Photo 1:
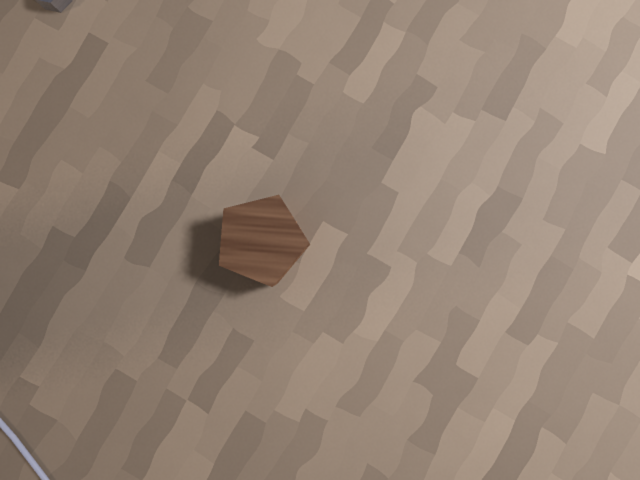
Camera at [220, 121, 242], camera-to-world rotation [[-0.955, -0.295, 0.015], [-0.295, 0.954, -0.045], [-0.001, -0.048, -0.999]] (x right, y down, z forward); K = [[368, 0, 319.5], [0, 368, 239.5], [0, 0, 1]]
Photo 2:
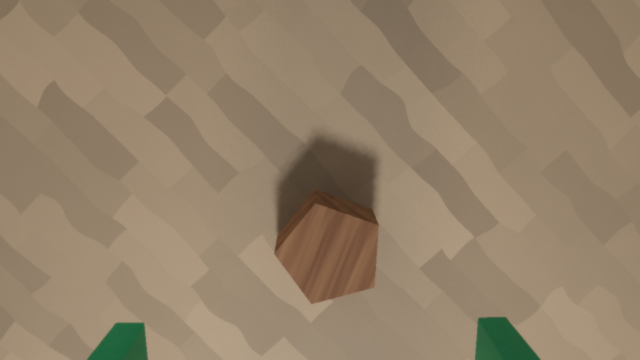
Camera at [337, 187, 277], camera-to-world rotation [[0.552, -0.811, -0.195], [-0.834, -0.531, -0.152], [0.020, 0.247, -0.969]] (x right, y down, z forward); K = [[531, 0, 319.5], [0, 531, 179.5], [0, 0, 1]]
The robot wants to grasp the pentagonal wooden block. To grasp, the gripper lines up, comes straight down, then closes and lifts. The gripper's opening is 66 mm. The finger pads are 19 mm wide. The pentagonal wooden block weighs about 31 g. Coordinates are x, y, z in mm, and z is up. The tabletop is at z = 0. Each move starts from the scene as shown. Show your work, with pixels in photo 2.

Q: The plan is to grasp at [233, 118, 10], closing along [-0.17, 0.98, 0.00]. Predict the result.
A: Open fingertips: [254, 258] and [365, 302]
Their height above the table: 10 mm
Way in: clear.
The fingers overlap it by 16 mm from their tips.
They meet a corner or a slope.
That's too steep for friction to hold.
Answer: It slips out as the fingers close.

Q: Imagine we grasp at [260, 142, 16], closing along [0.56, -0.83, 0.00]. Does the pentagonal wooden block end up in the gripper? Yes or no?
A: Open fingertips: [235, 223] and [362, 222]
Their height above the table: 16 mm
Way in: a finger hits the pentagonal wooden block at [375, 247].
Answer: No

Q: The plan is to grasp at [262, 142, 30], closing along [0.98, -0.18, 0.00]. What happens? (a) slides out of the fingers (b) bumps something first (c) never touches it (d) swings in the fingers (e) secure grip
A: Open fingertips: [255, 273] and [348, 180]
Their height above the table: 30 mm
Way in: clear.
Between the pads: nothing. They close 4 mm short of it.
Answer: c

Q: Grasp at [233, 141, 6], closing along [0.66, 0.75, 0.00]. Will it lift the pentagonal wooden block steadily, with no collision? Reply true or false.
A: Open fingertips: [257, 201] and [292, 310]
Their height above the table: 6 mm
Way in: clear.
The fingers overlap it by 20 mm from their tips.
They meet a corner or a slope.
That's too steep for friction to hold.
Answer: false
